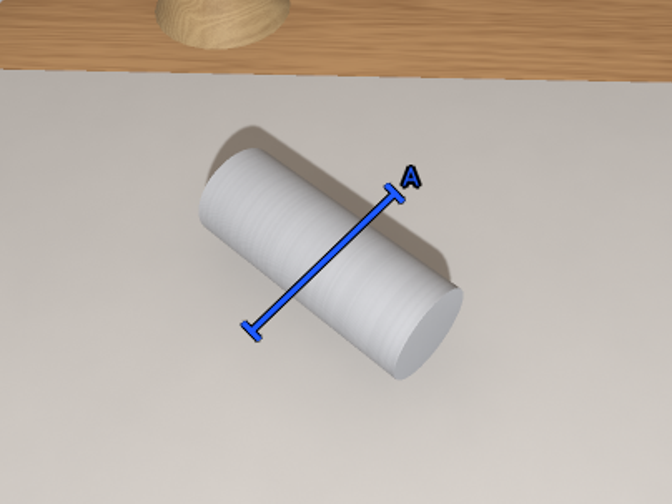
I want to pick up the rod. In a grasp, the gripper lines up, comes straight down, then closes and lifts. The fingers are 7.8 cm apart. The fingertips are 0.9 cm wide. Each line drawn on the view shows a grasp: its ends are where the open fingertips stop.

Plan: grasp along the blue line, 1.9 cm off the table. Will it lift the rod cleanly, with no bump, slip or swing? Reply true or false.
true
